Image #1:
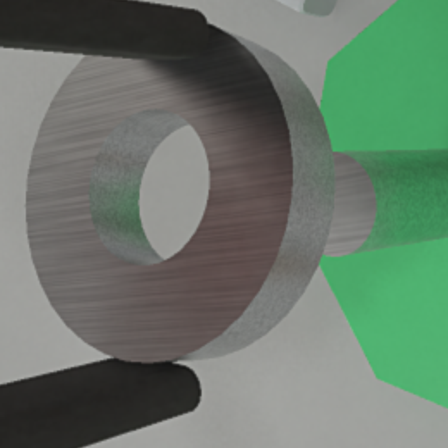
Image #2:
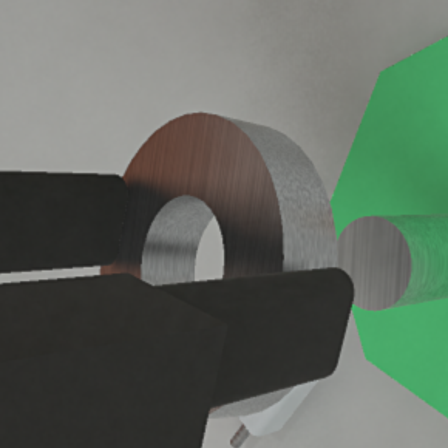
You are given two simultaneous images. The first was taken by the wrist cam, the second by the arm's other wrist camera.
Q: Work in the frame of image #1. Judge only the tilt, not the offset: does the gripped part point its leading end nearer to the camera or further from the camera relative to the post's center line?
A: Further

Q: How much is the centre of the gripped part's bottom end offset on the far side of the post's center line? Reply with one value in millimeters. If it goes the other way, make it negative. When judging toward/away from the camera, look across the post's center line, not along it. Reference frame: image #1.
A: -1

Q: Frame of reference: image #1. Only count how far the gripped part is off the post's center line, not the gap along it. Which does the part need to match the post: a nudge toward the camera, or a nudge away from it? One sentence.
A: It needs a nudge away from the camera.

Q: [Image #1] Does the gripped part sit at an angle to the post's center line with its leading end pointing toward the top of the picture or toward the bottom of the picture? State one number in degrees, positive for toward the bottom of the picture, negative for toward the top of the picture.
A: +9

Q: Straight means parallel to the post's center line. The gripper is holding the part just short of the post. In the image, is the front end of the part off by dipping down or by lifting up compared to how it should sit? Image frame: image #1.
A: down
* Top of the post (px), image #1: (331, 204)
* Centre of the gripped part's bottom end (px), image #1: (195, 195)
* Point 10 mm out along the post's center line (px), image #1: (302, 206)
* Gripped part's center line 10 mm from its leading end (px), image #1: (157, 188)
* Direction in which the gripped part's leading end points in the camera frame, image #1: [0.54, 0.11, 0.84]
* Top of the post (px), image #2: (371, 263)
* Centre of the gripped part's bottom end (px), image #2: (234, 268)
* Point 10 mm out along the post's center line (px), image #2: (345, 266)
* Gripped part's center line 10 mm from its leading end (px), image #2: (191, 265)
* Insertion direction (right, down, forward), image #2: [0.61, -0.04, 0.79]
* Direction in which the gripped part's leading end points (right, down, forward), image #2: [0.71, 0.08, 0.70]
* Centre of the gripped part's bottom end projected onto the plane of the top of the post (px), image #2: (357, 257)
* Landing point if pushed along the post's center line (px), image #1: (332, 185)

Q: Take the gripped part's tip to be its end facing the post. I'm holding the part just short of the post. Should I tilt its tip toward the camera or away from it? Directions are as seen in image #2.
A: Away from the camera.

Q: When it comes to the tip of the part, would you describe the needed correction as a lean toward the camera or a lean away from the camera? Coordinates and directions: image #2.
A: Away
